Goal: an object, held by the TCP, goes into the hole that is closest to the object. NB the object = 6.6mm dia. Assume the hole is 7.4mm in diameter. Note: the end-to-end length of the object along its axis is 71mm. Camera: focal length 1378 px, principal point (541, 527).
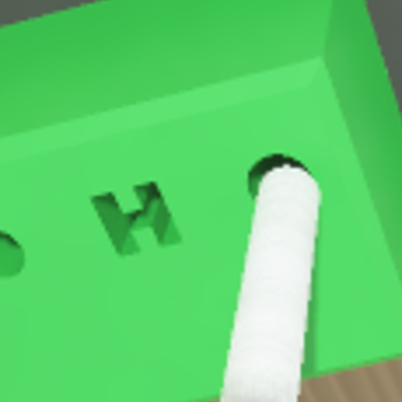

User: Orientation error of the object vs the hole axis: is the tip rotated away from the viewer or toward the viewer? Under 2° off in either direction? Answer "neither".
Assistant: neither
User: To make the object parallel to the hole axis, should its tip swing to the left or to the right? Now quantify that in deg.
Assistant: right, 1°
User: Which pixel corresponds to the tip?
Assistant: (289, 194)
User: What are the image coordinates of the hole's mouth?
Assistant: (280, 184)
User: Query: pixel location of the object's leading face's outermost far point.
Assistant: (284, 220)
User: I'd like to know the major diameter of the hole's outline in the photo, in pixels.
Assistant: 68 px
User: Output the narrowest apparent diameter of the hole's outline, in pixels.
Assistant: 59 px
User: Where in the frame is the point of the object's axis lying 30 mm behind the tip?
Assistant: (268, 341)
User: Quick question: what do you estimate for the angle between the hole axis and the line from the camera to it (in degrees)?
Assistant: 27°
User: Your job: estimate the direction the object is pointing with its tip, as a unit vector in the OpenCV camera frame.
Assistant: [-0.07, -0.65, 0.76]
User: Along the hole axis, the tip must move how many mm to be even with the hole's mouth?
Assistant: 2 mm
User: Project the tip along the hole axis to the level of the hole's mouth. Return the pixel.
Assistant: (290, 187)
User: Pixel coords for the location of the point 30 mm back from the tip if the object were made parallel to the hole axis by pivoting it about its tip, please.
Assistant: (261, 341)
